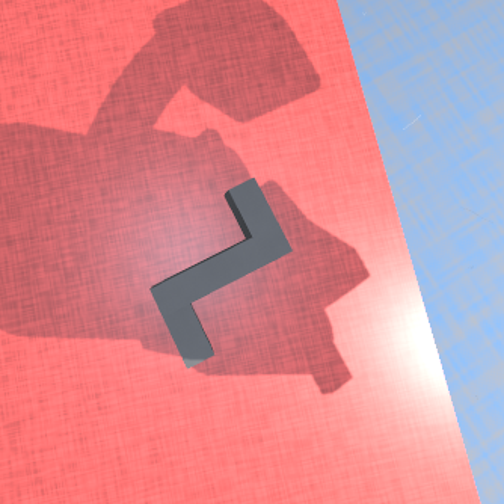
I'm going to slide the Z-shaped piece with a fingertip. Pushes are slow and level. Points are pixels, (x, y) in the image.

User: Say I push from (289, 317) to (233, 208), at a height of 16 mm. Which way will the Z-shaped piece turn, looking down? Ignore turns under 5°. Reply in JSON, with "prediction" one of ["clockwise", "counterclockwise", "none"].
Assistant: {"prediction": "counterclockwise"}
